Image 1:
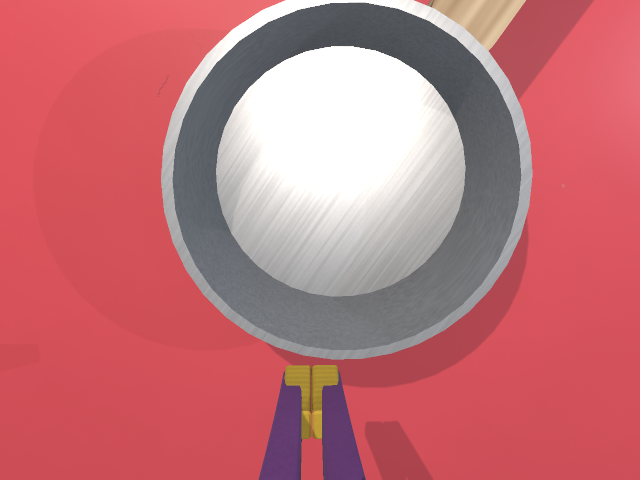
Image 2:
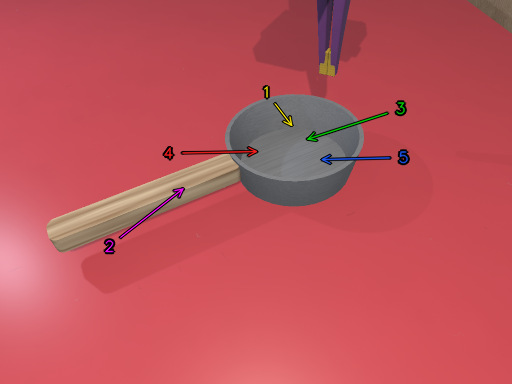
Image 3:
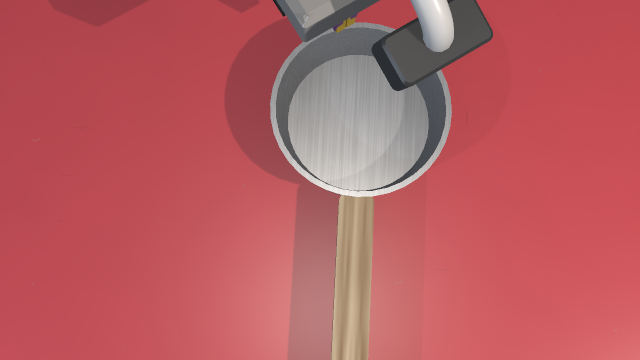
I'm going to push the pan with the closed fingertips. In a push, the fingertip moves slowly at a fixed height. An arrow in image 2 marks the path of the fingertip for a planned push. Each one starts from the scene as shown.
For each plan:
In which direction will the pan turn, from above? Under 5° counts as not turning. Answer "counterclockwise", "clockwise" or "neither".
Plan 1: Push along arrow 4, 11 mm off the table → clockwise
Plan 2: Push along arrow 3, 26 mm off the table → neither
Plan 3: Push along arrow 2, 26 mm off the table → clockwise
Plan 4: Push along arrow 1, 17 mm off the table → clockwise
